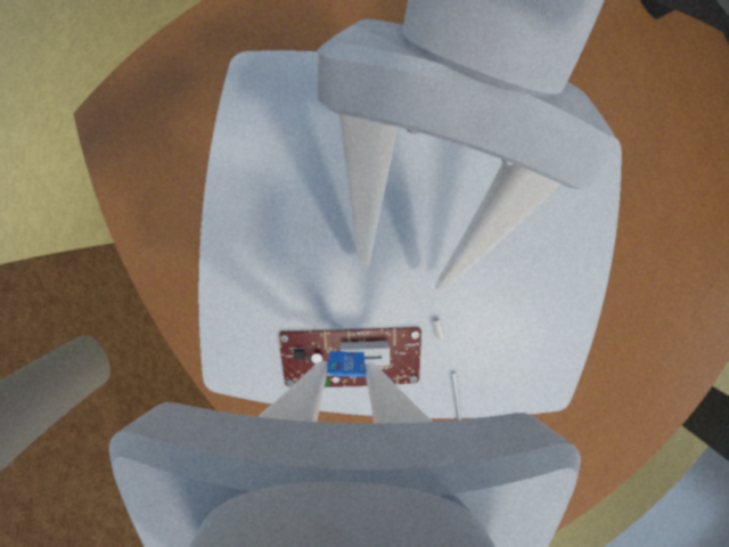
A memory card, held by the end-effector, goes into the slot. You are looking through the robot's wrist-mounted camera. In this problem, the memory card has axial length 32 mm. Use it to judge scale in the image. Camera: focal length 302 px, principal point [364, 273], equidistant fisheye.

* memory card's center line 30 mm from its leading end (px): [346, 373]

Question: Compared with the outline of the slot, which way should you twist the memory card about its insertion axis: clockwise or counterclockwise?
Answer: Twist it counterclockwise.

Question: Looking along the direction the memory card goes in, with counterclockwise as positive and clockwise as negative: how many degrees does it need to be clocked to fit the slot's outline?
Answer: 4°
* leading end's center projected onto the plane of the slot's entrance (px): [347, 347]
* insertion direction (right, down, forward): [-0.04, -0.18, 0.98]

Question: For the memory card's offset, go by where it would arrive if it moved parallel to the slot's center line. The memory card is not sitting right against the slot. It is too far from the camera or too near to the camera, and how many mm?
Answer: Too near to the camera, by 9.2 mm.

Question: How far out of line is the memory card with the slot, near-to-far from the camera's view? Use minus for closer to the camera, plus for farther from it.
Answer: -9.2 mm

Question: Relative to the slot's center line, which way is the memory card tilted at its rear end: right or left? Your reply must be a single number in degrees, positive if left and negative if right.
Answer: 0
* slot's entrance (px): [365, 358]
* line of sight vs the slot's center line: 26°
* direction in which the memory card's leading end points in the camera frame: [-0.04, -0.18, 0.98]
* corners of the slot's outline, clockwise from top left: [348, 356], [382, 355], [382, 358], [348, 360]
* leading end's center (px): [346, 352]
